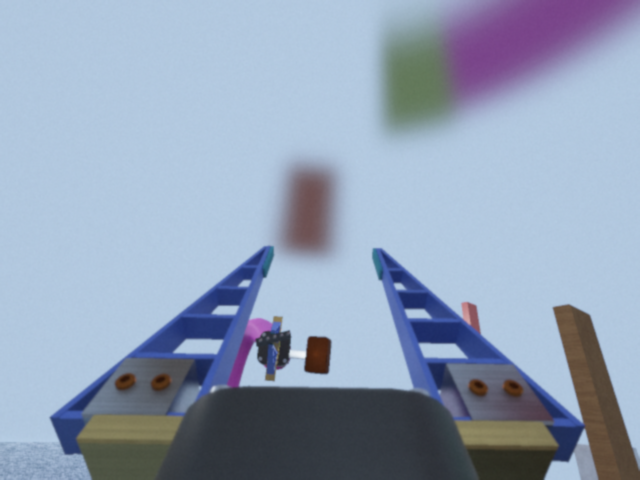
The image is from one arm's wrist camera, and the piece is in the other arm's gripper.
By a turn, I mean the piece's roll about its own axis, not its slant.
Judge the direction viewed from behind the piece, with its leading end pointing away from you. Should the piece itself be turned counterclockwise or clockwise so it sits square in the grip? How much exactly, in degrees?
19° counterclockwise
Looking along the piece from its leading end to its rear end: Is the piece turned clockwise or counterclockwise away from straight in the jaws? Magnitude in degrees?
19° counterclockwise
